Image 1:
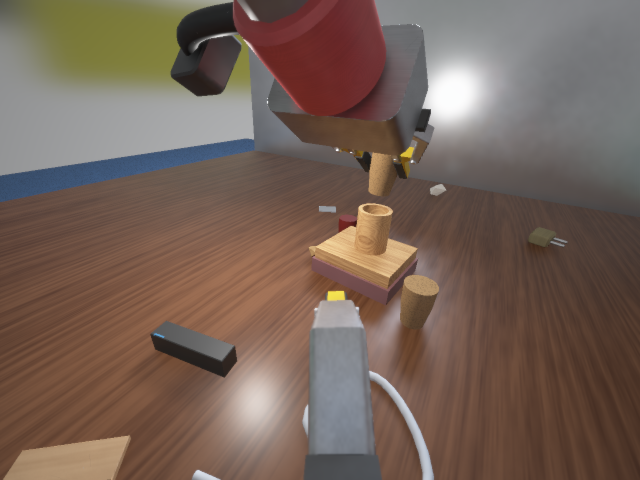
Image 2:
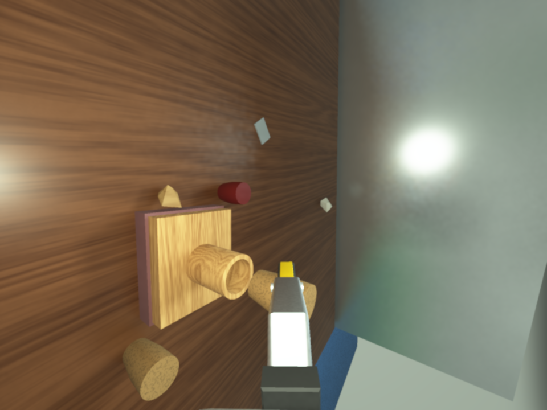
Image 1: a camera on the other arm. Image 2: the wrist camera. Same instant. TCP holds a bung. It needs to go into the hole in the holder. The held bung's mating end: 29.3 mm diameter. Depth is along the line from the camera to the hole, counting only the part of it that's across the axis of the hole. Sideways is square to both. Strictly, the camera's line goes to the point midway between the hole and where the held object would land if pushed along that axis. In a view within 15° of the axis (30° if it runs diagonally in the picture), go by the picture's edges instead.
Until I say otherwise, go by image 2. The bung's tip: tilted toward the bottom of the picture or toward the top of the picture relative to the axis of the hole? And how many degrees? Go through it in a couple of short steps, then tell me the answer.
Tip at (257, 283)
30 mm back along its center line: (289, 298)
If it were straight, that would be at (289, 295)
The difference has a component of 2.6 px toward the bottom of the picture
At about 1.47 px/mm, that's 2.6 / 1.47 = 1.8 mm
Its rear end leans asin(1.8 / 30) = 3° that way, so its tip points toward the top of the picture
Final answer: Up, 3°
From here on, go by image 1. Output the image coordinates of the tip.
(378, 192)
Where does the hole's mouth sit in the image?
(375, 209)
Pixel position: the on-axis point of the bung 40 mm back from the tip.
(387, 155)
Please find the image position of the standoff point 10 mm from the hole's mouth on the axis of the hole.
(376, 201)
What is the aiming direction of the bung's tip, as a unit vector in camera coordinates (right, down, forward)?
[-0.11, 0.86, 0.50]
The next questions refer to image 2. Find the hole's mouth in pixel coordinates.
(238, 276)
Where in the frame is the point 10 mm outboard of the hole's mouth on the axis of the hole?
(247, 279)
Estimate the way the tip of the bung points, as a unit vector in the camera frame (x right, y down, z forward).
[-0.82, -0.16, 0.55]
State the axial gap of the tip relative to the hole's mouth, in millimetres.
20.1 mm
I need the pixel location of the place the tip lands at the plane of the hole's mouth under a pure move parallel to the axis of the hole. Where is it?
(239, 276)
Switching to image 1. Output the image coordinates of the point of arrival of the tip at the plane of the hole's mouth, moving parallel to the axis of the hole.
(376, 209)
